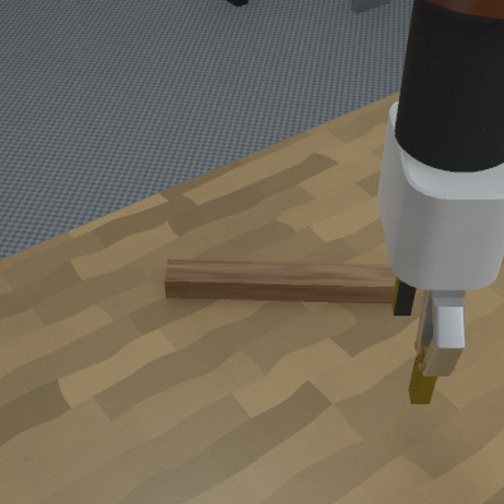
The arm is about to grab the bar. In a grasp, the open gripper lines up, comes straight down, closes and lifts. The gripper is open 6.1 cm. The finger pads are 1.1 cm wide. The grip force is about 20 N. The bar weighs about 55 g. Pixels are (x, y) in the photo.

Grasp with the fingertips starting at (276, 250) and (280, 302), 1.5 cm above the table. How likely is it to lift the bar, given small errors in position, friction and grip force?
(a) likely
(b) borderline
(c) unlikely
a
